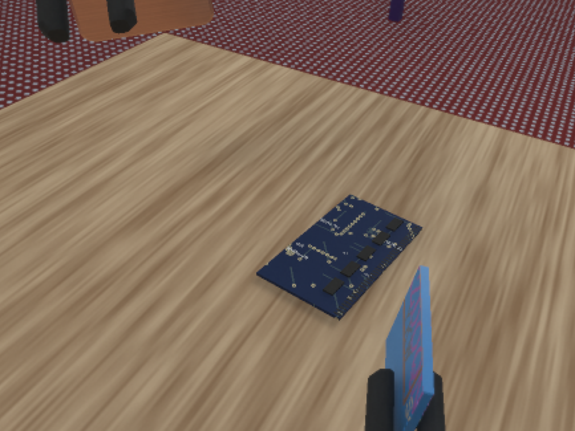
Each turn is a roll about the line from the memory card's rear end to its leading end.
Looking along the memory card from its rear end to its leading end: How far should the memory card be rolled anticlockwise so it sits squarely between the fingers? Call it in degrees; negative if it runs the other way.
18.4

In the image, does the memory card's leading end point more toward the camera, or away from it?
Away

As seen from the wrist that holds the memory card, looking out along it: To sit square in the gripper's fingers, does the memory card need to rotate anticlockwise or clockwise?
Anticlockwise
